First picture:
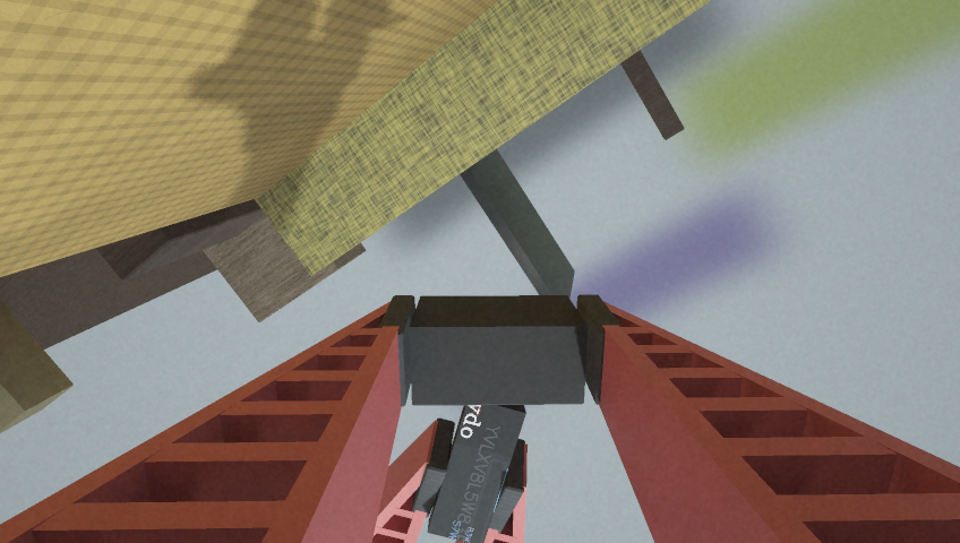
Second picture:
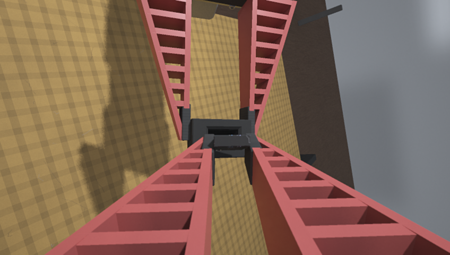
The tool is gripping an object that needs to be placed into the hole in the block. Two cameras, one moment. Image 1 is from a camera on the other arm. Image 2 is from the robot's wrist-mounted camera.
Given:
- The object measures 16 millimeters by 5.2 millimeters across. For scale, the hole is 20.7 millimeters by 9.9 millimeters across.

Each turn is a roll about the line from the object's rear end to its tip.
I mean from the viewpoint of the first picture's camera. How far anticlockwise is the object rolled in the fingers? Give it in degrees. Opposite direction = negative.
0
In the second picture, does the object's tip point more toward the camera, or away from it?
Away
